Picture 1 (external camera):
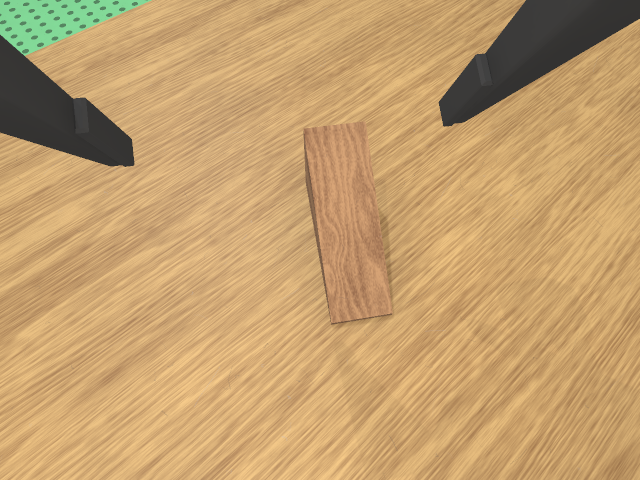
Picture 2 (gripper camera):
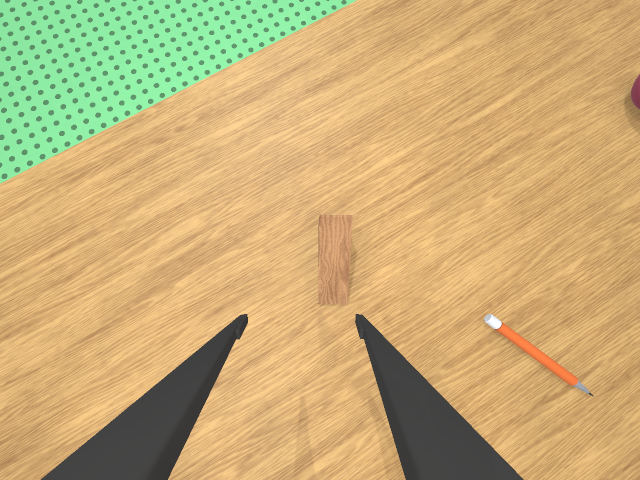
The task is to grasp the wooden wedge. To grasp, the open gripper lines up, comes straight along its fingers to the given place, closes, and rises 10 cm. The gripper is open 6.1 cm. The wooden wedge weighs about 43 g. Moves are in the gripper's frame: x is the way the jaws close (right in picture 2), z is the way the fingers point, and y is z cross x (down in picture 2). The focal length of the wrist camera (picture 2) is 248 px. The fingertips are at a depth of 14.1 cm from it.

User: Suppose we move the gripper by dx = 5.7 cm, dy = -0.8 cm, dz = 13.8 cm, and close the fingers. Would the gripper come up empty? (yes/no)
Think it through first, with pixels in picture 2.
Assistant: Open fingertips: (332, 245) and (387, 245)
Their height above the table: 0.4 cm
Way in: a finger hits the wooden wedge at (333, 250).
Answer: yes
